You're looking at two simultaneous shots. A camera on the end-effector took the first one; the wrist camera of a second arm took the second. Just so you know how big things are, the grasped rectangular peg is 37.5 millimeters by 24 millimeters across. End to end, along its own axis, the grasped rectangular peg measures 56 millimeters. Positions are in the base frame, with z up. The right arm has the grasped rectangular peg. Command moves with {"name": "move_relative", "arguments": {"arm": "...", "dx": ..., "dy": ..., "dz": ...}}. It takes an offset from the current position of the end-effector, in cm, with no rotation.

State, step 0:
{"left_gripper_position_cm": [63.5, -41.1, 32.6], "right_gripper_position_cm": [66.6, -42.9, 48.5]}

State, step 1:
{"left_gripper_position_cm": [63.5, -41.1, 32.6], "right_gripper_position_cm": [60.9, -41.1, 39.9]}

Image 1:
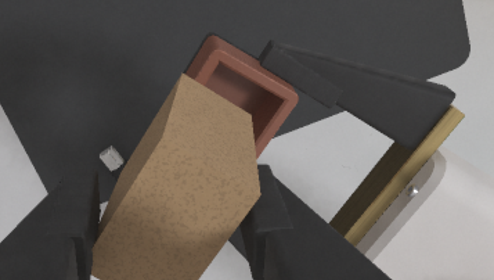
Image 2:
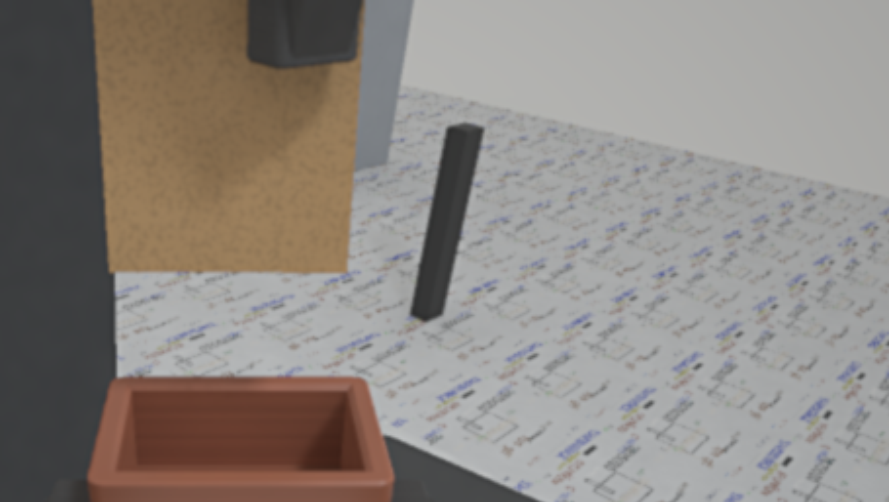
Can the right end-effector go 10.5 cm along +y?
{"name": "move_relative", "arguments": {"arm": "right", "dx": 0.0, "dy": 10.5, "dz": 0.0}}
